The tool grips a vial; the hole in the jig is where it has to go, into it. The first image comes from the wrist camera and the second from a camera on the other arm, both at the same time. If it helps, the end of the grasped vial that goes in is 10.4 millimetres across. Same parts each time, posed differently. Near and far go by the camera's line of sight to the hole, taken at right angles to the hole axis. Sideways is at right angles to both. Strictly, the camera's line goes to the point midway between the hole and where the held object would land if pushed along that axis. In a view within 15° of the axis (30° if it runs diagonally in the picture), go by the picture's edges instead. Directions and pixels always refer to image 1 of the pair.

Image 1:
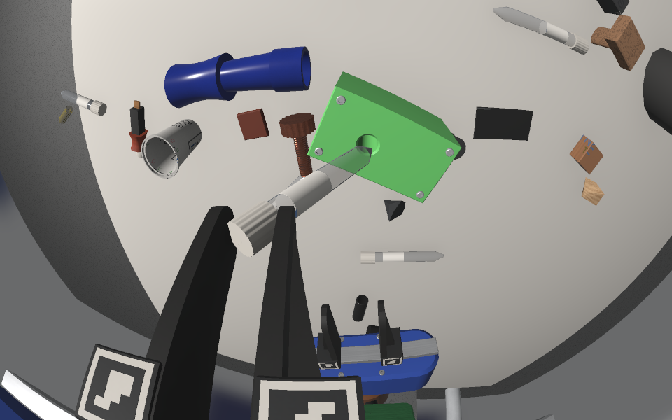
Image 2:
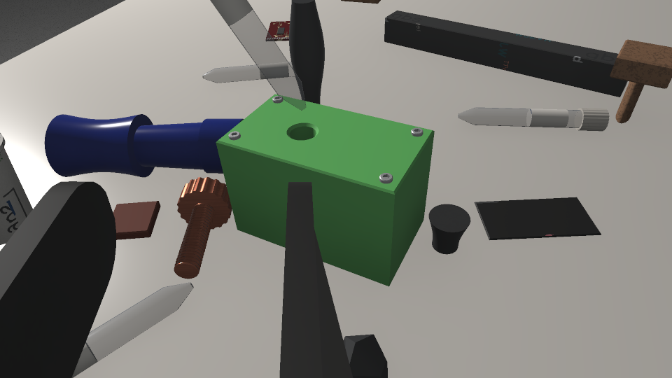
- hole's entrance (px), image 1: (368, 145)
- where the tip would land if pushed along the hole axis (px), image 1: (369, 142)

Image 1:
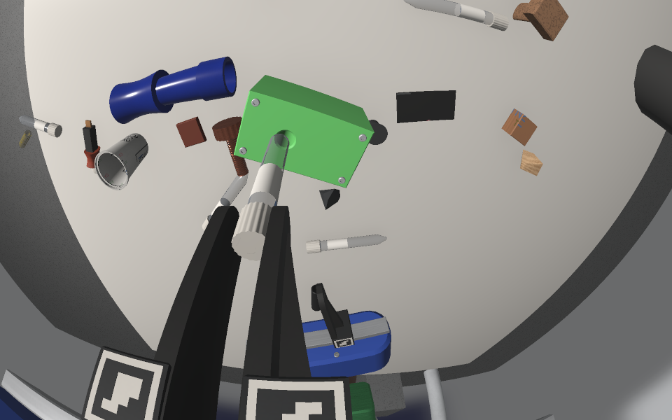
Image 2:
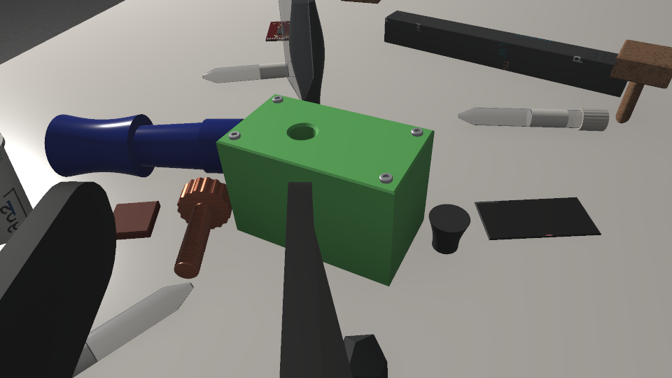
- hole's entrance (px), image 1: (285, 139)
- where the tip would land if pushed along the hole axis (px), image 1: (283, 128)

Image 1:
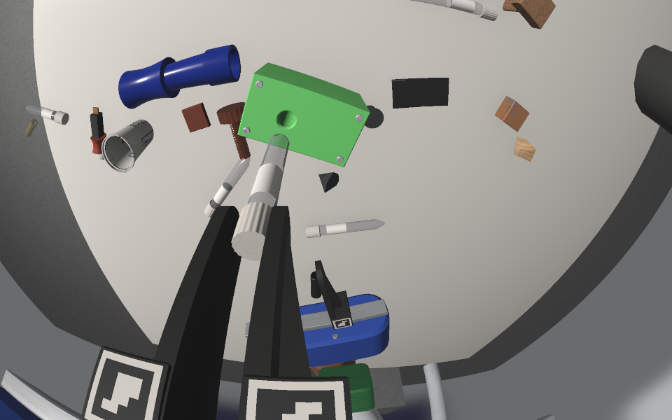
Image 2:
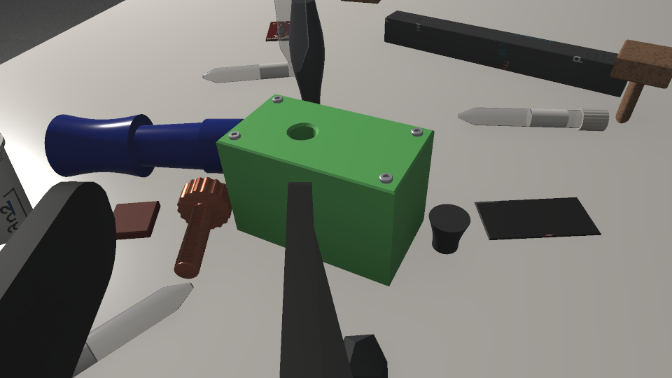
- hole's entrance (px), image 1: (286, 119)
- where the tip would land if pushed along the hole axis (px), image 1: (286, 119)

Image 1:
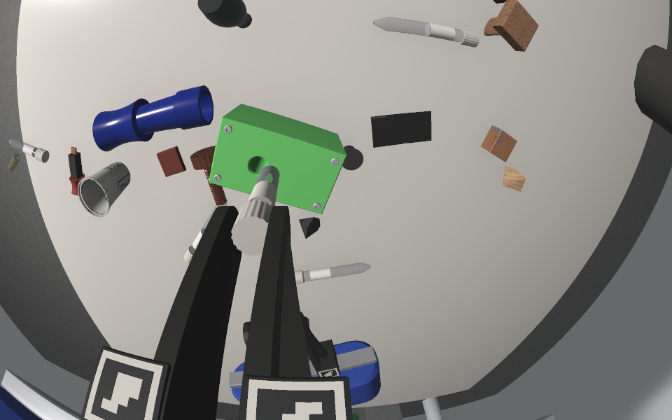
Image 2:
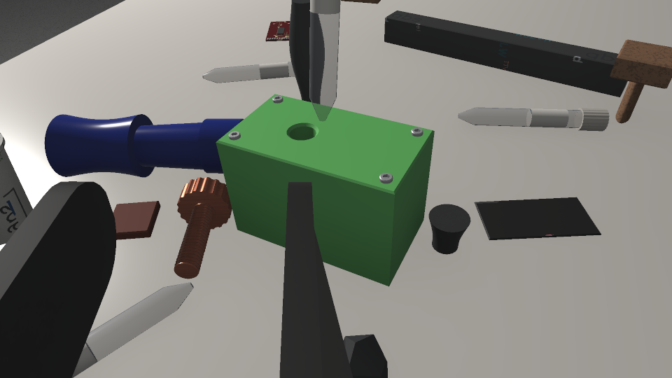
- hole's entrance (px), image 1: (258, 166)
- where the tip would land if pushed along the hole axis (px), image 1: (272, 166)

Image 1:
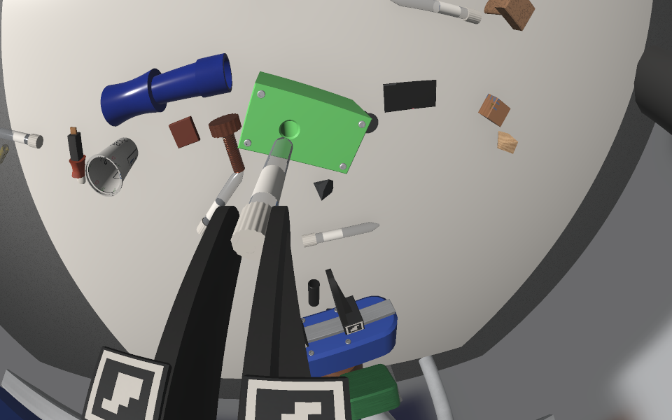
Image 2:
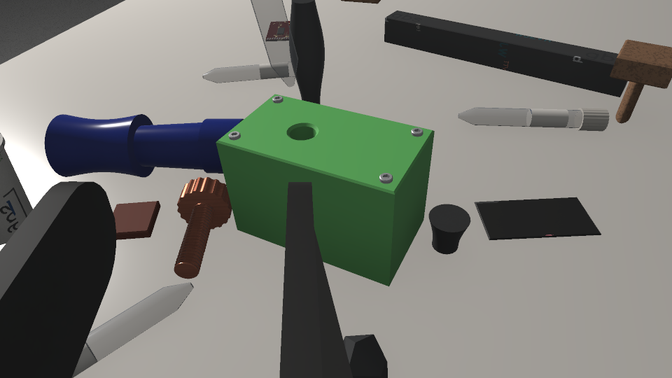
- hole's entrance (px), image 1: (289, 129)
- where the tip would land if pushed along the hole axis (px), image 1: (284, 127)

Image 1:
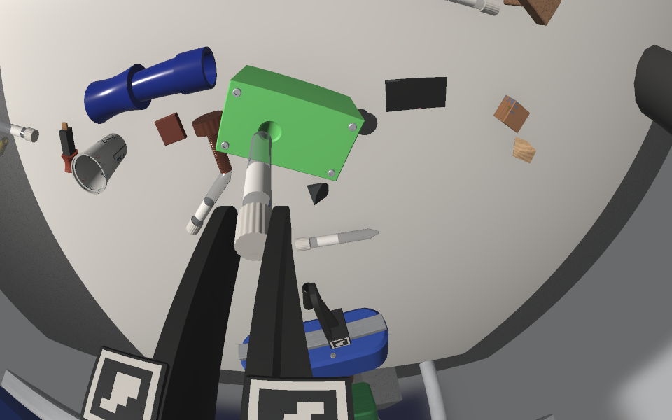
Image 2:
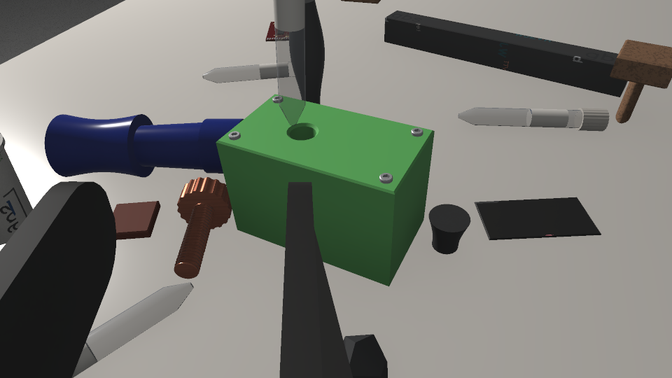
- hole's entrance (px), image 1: (269, 131)
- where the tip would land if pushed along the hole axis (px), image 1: (262, 131)
